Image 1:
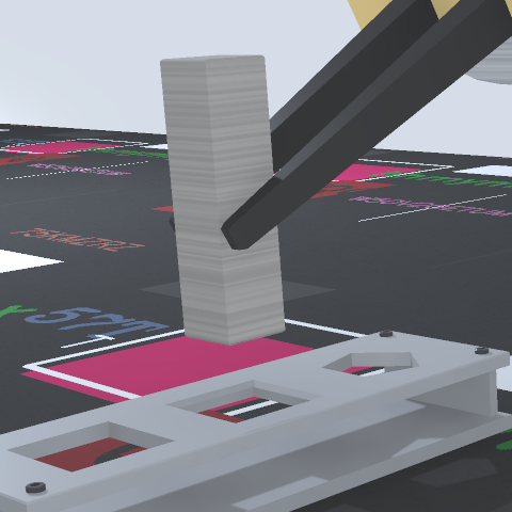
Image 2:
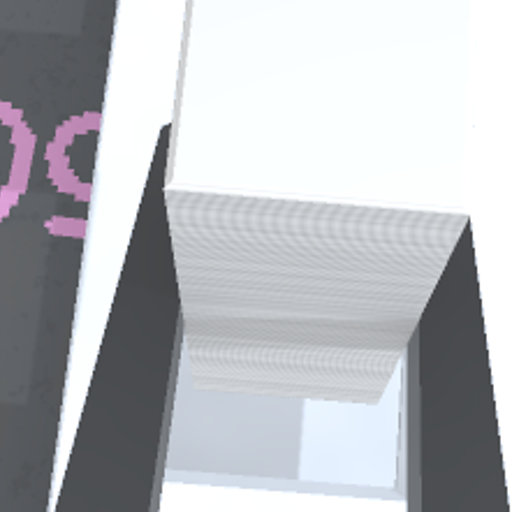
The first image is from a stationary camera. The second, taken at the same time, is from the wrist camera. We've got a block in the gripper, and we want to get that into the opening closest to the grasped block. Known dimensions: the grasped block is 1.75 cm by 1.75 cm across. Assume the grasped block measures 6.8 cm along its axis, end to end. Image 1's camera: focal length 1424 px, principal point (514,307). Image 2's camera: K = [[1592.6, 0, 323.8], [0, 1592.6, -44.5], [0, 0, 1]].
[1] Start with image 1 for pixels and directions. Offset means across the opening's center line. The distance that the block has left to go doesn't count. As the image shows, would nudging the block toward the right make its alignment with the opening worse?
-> No
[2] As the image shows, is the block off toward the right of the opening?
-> No
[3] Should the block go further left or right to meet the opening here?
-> right
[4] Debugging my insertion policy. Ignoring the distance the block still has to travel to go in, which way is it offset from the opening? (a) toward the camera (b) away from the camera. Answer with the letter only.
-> a
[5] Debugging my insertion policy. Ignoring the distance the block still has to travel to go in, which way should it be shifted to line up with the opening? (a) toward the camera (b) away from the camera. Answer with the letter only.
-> b
